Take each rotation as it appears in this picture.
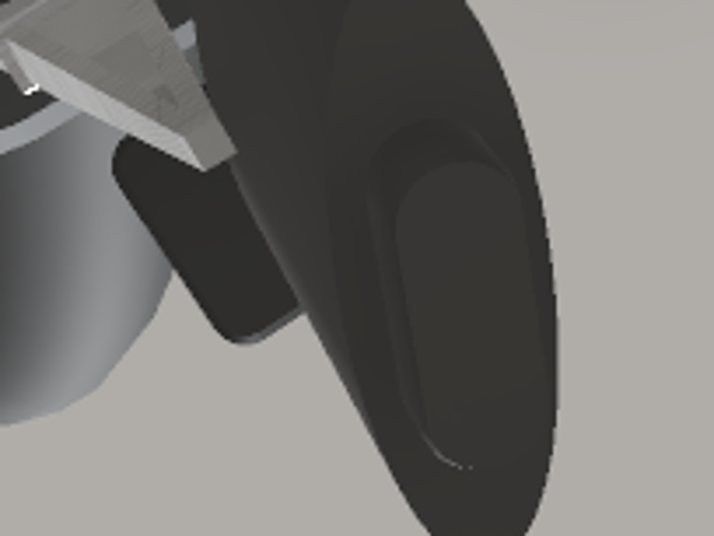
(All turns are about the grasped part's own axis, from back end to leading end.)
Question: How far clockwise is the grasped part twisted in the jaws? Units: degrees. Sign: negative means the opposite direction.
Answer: +18.8
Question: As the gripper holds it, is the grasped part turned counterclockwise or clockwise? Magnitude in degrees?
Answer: 18.8 deg clockwise
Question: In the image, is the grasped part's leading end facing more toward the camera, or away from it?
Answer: Toward
